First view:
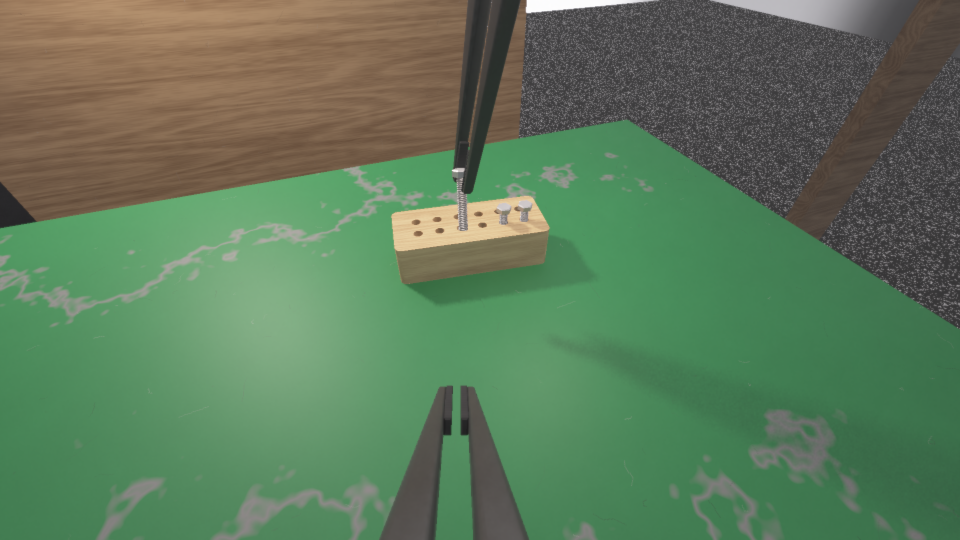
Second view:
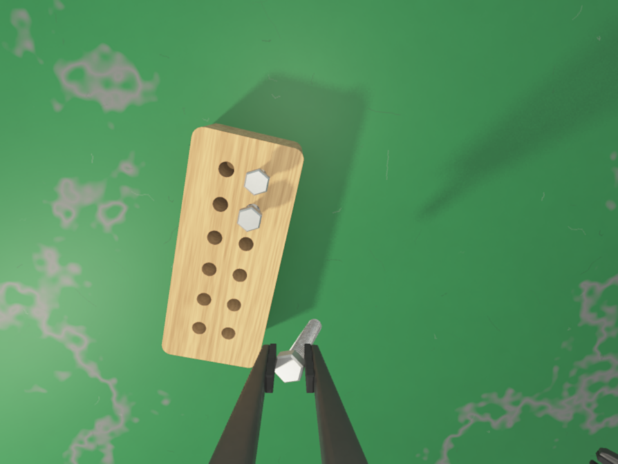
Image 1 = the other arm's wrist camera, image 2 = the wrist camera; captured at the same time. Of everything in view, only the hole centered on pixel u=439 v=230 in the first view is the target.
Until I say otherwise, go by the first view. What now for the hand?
Swing the held workpiece's rear end 18° closer to the camera, pivoting on its leading end. Shift the held workpiece 15 mm left and 34 mm farther from the camera. Then guide it straight in.
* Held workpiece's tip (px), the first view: (463, 229)
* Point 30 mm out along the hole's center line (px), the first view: (436, 194)
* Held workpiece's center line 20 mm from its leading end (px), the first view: (462, 197)
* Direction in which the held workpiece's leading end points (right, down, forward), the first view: [0.02, 0.91, 0.41]
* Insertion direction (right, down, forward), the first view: [0.01, 0.73, 0.68]
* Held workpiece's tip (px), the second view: (314, 325)
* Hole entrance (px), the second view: (234, 305)
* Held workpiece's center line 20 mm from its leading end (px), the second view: (301, 347)
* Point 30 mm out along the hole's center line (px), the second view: (223, 340)
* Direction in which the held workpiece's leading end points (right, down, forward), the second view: [0.26, -0.17, 0.95]
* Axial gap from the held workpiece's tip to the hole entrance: 25 mm
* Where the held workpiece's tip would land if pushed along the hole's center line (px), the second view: (312, 297)
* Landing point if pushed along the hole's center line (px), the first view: (464, 260)
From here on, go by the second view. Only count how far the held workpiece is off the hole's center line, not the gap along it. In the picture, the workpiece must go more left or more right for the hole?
More left
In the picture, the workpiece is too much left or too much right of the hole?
Too much right
